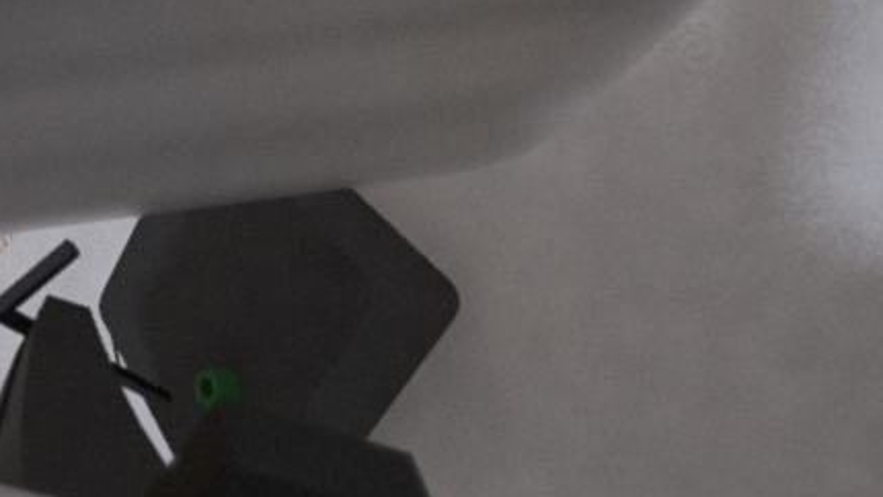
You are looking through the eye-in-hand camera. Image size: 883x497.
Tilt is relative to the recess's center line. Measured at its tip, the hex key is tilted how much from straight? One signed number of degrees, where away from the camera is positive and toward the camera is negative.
+19°
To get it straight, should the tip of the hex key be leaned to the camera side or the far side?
Lean it 19° to the camera side.
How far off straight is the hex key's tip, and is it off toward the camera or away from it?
19°, away from the camera
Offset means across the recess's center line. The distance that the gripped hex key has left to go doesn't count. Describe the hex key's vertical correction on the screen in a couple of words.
Move it up
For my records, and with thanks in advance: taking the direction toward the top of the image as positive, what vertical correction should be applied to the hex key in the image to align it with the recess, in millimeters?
+1.8 mm
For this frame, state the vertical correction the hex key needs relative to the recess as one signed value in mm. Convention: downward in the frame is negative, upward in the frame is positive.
+1.8 mm
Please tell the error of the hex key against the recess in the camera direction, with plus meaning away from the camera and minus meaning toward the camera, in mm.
+2.7 mm
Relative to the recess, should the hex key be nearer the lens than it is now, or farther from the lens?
Nearer
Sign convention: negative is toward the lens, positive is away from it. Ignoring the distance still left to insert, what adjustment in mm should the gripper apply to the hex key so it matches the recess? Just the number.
-2.7
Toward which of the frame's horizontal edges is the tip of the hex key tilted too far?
Toward the bottom edge
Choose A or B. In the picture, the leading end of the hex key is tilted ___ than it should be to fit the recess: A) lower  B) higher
A
